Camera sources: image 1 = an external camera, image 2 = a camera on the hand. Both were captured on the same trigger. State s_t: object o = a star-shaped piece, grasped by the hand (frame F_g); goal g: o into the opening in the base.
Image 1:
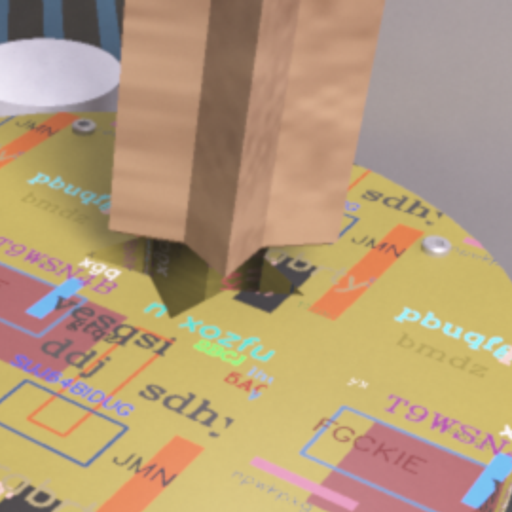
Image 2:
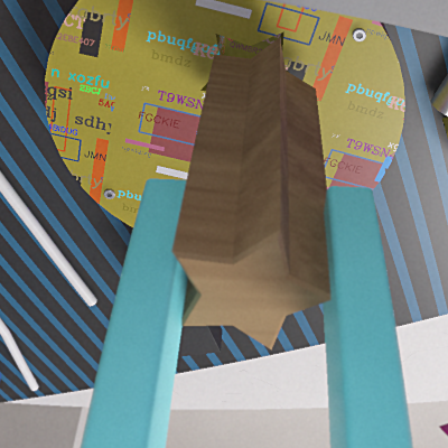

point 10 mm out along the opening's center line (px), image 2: (250, 88)
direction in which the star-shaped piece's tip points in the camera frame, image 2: [0.04, -0.63, 0.78]
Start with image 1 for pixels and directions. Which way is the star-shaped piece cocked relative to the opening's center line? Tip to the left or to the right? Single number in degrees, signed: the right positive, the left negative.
0
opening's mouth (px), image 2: (251, 73)
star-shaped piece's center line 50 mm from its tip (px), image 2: (254, 172)
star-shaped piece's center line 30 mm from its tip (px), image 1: (245, 30)
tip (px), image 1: (220, 222)
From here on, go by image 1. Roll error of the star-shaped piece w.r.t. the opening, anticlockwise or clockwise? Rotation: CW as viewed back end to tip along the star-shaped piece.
anticlockwise
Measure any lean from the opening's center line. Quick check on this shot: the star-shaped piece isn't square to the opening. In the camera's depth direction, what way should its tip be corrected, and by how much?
Away from the camera, 2°
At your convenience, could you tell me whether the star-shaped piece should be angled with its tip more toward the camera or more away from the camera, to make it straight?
Away
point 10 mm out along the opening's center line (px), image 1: (206, 199)
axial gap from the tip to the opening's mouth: 6.8 mm
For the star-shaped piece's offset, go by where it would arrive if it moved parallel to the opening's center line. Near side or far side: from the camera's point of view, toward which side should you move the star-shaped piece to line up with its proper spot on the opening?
Far side
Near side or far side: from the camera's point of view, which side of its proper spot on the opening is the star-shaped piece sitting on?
Near side
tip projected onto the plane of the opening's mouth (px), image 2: (260, 75)
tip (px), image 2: (259, 84)
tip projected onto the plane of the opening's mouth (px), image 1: (215, 260)
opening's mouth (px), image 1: (199, 255)
